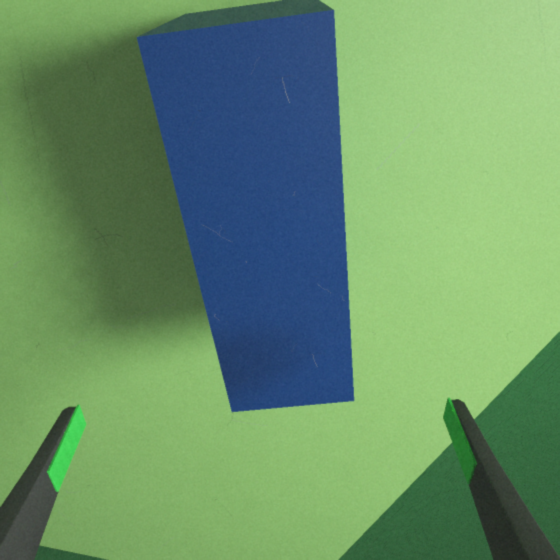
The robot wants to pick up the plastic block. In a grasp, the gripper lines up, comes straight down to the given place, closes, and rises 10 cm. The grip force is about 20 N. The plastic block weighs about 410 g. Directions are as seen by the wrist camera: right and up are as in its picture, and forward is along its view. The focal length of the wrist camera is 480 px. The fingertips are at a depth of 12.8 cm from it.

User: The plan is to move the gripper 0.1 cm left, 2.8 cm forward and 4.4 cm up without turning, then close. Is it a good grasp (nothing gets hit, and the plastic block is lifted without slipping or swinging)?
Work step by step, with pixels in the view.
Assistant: Open fingertips: (115, 252) and (412, 247)
Their height above the table: 6.6 cm
Way in: clear.
The fingers overlap it by 0.8 cm from their tips.
Width at the pads: 4.7 cm
Once gripped, the pads press on it about 5° from head-on.
Weight: about 410 g
Center of mass: (271, 210), 0.4 cm horizontally from the middle of where it's gripped
The pads can hold that.
Answer: Yes

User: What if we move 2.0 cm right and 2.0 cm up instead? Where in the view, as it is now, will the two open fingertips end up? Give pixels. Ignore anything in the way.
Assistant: (156, 340) and (518, 333)
